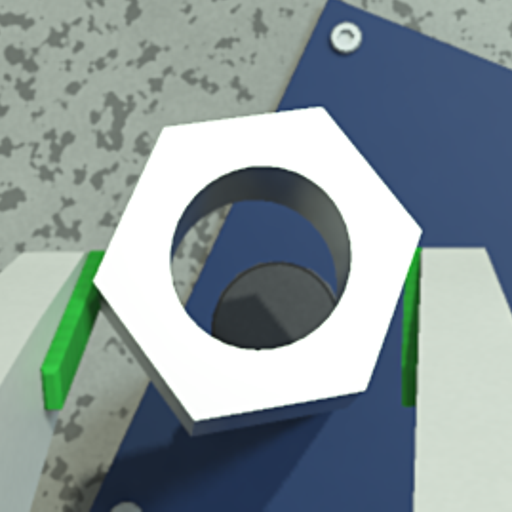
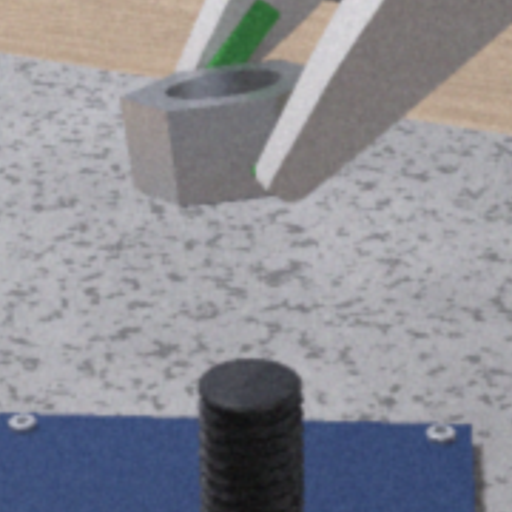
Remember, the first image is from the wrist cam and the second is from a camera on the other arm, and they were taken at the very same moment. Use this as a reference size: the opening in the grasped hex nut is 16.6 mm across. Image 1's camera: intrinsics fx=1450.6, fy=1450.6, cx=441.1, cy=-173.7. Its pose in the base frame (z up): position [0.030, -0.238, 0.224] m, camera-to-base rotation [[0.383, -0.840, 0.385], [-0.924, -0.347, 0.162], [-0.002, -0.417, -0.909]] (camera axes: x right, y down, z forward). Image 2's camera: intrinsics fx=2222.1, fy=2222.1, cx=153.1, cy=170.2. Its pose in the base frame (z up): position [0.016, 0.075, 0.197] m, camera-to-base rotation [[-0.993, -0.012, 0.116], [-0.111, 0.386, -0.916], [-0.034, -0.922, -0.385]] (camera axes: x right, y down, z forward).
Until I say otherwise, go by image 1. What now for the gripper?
Tilt the grasped hex nut's back end 10 degrees left and 4 degrees toward the bottom of the picture, pivoting on its leading end. Shift the grasped hex nut 1.2 mm left and 0.9 mm toward the bottom of the picture. Then guide it straight on.
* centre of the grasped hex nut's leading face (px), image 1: [252, 284]
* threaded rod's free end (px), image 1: [275, 328]
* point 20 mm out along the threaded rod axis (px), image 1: [255, 308]
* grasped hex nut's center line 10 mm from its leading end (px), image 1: [259, 263]
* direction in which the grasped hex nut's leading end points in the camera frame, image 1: [-0.17, 0.47, 0.87]
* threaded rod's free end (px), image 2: [250, 381]
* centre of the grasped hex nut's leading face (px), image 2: [237, 177]
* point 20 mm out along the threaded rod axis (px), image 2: [247, 256]
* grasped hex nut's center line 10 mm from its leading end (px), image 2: [227, 109]
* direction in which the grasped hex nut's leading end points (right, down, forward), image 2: [0.14, 0.96, 0.24]
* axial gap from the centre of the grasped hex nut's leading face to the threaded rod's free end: 31.9 mm
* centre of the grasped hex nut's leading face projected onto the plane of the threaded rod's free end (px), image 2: [241, 378]
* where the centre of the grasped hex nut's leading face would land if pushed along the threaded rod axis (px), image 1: [285, 320]
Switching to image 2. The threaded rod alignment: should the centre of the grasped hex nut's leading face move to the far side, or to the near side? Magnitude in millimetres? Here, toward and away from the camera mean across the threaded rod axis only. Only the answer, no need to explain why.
near side, 0.8 mm
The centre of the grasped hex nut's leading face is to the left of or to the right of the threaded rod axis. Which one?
left
